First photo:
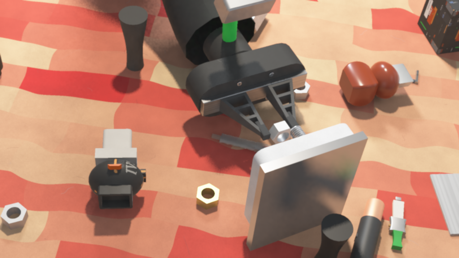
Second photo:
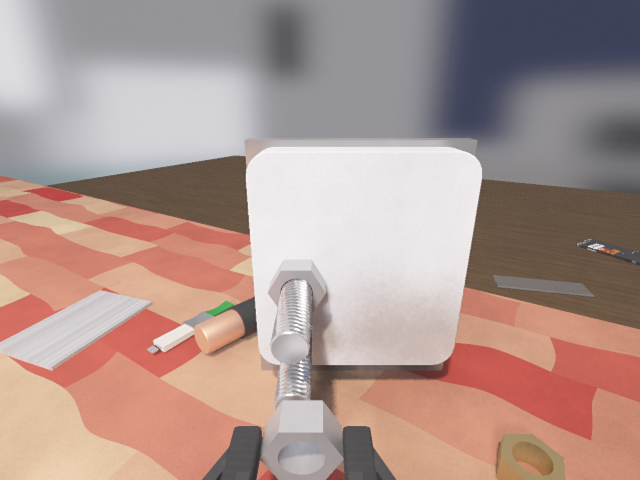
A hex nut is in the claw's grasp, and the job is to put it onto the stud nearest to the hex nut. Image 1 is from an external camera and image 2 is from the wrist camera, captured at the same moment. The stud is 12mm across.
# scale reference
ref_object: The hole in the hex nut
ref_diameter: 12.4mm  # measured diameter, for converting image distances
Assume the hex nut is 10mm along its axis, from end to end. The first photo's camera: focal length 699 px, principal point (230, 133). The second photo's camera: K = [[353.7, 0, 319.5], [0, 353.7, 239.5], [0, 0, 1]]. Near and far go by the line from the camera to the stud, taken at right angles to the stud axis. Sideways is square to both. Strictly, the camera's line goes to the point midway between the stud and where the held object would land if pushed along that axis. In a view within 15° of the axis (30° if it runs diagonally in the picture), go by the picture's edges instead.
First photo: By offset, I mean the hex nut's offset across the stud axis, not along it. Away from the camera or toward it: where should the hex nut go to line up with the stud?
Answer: Away from it

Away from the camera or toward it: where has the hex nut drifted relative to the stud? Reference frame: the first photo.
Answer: Toward it
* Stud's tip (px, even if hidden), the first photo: (291, 146)
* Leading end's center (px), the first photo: (283, 137)
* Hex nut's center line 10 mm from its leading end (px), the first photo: (278, 129)
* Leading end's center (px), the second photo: (303, 424)
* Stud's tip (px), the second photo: (291, 408)
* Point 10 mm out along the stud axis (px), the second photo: (289, 436)
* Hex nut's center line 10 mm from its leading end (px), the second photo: (301, 458)
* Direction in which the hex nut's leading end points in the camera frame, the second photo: [0.00, -0.39, 0.92]
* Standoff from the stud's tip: 9.6 mm
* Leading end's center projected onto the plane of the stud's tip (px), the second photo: (304, 398)
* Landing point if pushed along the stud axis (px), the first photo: (288, 144)
